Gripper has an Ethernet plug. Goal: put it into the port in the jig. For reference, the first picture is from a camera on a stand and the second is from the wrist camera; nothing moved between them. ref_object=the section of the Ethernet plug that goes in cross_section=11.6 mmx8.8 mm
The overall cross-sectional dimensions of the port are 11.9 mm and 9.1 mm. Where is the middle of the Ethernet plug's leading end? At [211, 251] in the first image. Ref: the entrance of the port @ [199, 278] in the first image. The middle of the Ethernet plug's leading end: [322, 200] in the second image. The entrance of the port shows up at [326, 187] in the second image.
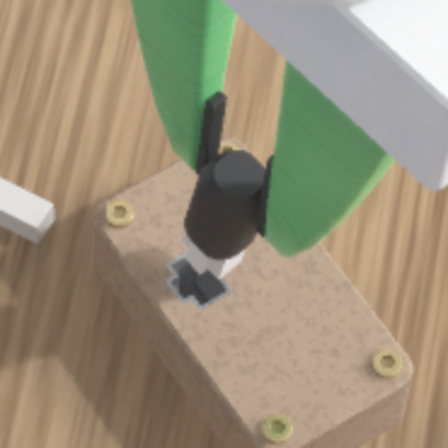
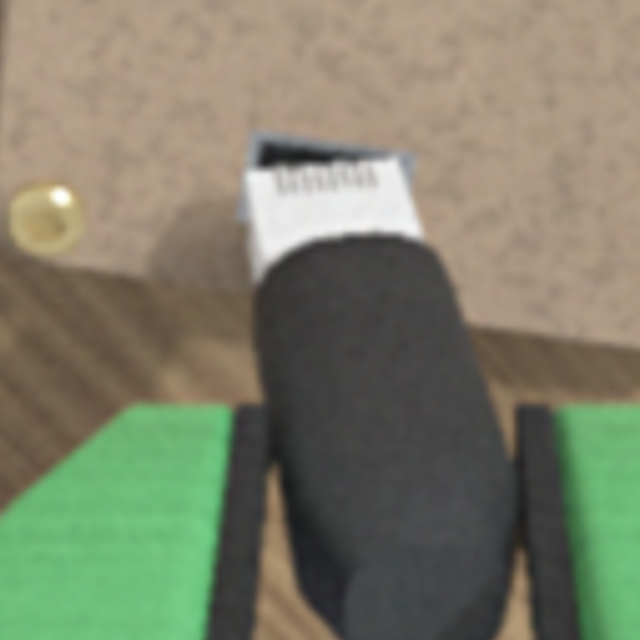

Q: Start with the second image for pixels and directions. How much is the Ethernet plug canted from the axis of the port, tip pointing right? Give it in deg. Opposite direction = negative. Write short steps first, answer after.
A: Tip at [322, 200]
30 mm back along its center line: [386, 450]
If it were straight, that would be at [302, 443]
The difference has a component of 84.1 px right
At about 15.64 px/mm, that's 84.1 / 15.64 = 5.4 mm
Its rear end leans asin(5.4 / 30) = 10° that way, so its tip points left
Final answer: -10
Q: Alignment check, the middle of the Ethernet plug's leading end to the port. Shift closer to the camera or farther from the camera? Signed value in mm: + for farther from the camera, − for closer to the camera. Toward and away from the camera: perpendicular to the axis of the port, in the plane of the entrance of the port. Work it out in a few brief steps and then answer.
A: The second image: tip at [322, 200], port at [326, 187]
The first image: tip at [211, 251], port at [199, 278]
Let g be the gap along the axis, d the offset away from the second image's camera, and s the offset to the right in the second image
s ≈ -0.3 mm
In the second image it looks 1.1 mm out along the axis: 0.51 g + 0.86 d = 1.1
In the first image it looks 5.8 mm out along the axis: 0.48 g - 0.57 d - 0.67 s = 5.8
Solving: g = 7.7 mm, d = -3.3 mm
Final answer: 3.3
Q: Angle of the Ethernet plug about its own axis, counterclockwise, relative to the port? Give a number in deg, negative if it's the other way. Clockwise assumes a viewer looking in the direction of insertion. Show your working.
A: Across its tip, its midline runs from [247, 207] to [396, 194]
Matched to the port, that would run from [248, 197] to [395, 204]
So it's rolled about 9° counterclockwise
Final answer: 9
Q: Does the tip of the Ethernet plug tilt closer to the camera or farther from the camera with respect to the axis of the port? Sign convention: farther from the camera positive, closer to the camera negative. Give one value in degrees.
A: -1
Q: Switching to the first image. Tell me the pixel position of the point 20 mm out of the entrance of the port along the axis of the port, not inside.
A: [201, 232]
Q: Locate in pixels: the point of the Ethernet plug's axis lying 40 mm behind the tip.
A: [236, 182]
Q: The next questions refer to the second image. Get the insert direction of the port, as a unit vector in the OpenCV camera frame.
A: [0.01, -0.39, 0.92]
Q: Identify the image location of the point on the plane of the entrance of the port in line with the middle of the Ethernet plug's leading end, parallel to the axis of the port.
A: [326, 151]
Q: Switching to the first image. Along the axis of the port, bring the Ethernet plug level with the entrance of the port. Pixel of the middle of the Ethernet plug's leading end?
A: [210, 269]
